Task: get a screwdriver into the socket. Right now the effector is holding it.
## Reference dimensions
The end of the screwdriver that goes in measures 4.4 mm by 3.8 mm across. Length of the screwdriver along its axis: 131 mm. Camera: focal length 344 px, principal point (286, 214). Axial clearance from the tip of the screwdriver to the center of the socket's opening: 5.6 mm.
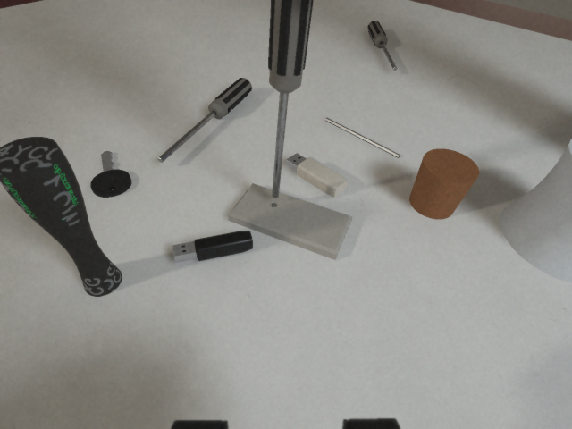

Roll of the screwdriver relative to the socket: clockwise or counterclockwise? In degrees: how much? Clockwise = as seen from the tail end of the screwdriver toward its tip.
Hard to tell from this view: somewhere between 30° clockwise and 19° counterclockwise. I'd look again from closer, or from another side.
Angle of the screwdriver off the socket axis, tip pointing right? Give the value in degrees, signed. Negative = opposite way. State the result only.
-2
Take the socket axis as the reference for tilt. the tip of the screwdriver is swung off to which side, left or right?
left
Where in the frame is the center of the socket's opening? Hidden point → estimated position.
(273, 204)
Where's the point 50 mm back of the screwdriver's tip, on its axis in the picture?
(281, 129)
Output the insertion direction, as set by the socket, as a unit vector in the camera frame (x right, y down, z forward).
[-0.05, 0.69, 0.73]
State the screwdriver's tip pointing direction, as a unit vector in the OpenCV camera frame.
[-0.08, 0.67, 0.74]
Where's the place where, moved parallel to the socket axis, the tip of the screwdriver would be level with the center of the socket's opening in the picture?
(275, 202)
